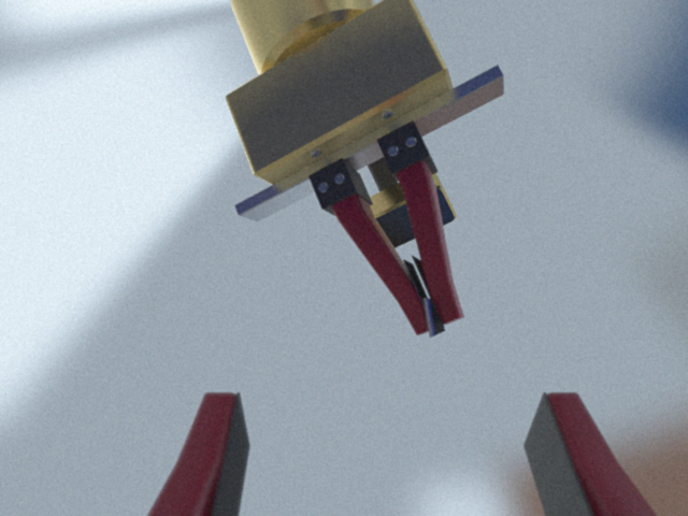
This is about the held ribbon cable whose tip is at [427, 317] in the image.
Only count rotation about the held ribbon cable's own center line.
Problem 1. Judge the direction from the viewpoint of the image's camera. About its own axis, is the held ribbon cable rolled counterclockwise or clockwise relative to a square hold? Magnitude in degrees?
clockwise, 14.7°

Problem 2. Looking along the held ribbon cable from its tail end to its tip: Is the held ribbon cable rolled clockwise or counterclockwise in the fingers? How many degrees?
counterclockwise, 14.7°

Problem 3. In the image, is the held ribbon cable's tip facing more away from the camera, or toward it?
toward

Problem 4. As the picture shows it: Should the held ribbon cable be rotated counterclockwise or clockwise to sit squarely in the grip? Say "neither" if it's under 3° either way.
counterclockwise
